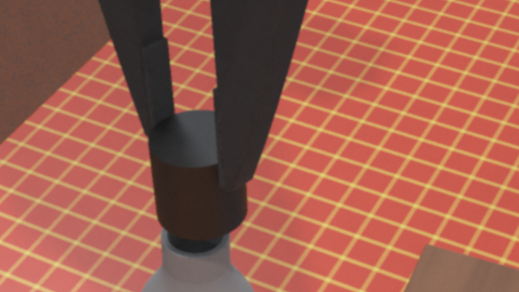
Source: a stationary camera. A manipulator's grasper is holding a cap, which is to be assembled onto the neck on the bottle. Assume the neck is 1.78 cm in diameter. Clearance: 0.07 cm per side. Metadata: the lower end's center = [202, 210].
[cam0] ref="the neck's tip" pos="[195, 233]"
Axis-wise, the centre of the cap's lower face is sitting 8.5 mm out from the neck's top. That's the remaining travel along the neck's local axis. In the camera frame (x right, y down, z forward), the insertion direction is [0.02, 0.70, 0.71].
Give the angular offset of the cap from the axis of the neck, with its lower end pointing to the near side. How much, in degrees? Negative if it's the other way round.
2
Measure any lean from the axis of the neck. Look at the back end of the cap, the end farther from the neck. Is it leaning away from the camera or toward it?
Away
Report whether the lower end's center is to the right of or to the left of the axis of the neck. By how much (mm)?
Right, 2 mm
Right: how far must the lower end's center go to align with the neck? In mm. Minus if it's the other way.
-2
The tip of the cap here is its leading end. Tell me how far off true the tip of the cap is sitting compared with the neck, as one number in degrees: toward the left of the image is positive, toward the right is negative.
-3°
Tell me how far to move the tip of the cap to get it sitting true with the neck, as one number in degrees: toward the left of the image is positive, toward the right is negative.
3°
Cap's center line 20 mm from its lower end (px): [196, 146]
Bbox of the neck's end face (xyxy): [160, 210, 230, 257]
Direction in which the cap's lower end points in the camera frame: [0.07, 0.72, 0.69]
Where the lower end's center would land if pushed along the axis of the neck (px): [202, 235]
